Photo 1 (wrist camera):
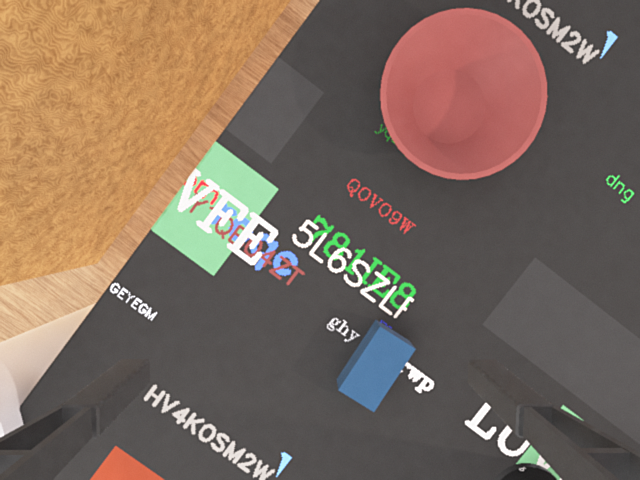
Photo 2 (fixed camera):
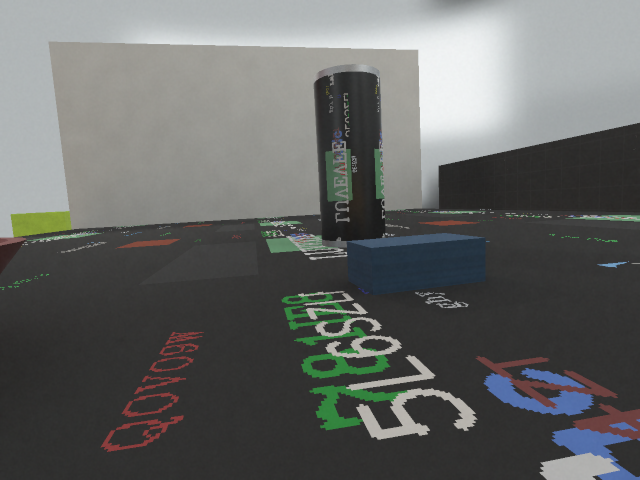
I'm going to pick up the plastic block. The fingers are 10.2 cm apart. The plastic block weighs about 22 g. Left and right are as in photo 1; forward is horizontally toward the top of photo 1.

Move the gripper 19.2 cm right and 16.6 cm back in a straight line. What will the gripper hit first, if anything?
Nothing
